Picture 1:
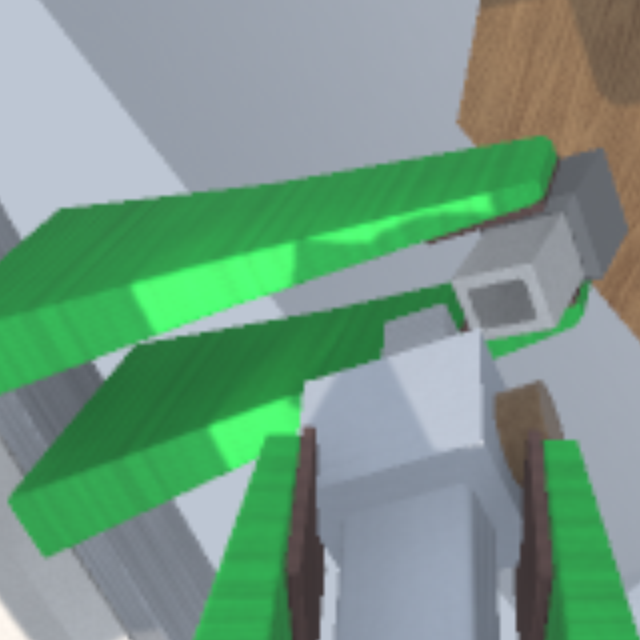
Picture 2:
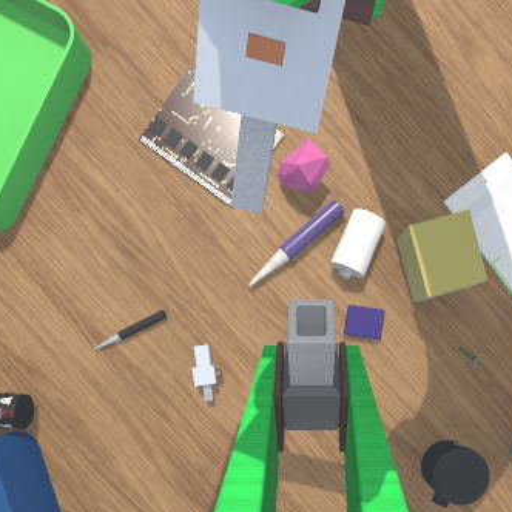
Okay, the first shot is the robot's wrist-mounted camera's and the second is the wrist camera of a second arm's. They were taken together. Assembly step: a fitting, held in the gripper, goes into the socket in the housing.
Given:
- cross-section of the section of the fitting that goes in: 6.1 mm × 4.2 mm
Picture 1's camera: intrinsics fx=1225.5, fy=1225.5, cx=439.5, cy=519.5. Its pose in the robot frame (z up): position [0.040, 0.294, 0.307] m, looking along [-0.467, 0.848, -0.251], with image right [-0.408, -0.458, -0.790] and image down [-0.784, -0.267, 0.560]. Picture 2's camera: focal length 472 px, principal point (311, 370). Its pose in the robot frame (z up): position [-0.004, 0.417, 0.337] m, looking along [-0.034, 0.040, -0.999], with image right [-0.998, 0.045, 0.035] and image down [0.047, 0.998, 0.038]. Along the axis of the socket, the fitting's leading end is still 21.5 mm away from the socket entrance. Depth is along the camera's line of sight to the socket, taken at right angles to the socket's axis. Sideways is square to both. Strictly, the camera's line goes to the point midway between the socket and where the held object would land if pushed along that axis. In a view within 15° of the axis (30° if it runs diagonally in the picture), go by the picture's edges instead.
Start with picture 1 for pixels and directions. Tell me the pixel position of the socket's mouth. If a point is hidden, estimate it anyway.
(501, 305)
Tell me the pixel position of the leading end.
(422, 329)
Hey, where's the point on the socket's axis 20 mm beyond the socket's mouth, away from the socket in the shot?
(440, 403)
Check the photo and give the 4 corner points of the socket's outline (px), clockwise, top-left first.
(465, 291), (522, 279), (537, 320), (481, 331)
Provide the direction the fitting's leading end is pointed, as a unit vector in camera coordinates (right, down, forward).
[0.00, -0.72, 0.70]
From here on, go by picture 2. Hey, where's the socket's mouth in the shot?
(311, 319)
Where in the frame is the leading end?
(248, 203)
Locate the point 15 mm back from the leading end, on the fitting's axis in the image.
(265, 80)
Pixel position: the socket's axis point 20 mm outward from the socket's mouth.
(311, 222)
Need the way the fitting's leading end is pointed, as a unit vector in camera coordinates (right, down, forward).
[-0.22, 0.77, 0.60]
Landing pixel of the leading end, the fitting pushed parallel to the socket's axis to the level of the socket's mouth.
(261, 309)
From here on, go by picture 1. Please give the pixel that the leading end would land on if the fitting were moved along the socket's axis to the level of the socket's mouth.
(493, 229)
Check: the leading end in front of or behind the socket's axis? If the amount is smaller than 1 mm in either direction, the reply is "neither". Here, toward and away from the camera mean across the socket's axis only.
in front
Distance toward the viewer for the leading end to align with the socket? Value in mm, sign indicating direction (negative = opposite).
-7.4
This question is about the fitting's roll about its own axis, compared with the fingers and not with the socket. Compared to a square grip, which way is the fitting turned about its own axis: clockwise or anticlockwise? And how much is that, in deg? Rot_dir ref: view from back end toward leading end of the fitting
23° anticlockwise
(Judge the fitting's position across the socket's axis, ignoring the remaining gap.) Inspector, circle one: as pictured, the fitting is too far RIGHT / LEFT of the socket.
Left
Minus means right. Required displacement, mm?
-5.3 mm
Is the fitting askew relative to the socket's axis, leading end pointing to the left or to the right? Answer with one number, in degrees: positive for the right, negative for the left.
-20
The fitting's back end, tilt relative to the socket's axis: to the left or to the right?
right
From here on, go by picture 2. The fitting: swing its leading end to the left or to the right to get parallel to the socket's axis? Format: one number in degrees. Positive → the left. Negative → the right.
-14
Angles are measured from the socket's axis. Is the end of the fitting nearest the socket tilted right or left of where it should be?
left
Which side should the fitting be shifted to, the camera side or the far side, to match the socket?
The camera side, 3.0 mm.
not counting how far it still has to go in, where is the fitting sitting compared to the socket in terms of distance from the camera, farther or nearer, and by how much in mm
farther, 3.0 mm
